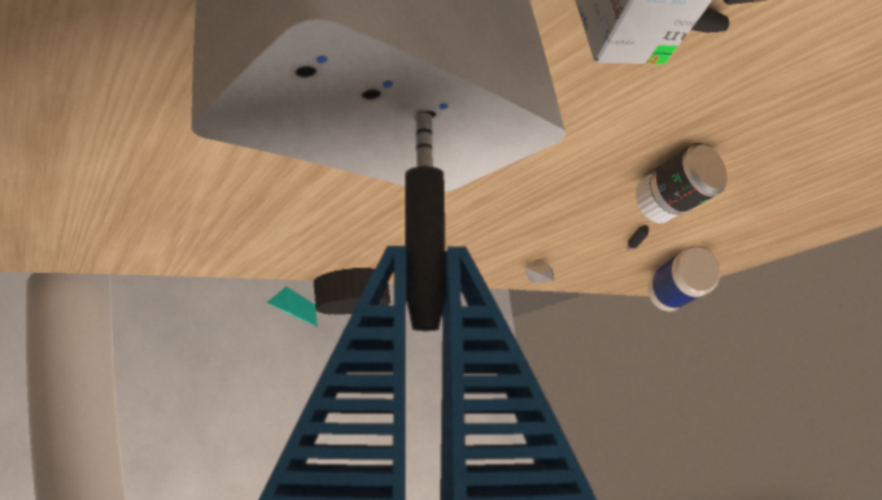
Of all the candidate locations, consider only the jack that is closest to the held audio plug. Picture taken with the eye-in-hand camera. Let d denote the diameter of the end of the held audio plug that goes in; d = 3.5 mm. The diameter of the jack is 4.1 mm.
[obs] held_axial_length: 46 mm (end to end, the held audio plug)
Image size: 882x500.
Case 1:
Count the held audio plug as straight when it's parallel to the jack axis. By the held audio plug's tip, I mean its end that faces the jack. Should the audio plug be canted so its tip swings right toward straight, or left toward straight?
Left
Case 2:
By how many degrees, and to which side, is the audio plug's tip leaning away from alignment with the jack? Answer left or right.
7 degrees, right
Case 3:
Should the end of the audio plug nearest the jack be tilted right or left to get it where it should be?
left
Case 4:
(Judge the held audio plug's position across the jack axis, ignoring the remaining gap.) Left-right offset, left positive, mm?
0.6 mm
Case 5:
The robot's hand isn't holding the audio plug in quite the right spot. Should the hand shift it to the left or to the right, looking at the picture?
It should shift it to the right.
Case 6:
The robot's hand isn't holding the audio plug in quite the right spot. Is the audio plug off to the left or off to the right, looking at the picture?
It's off to the left.
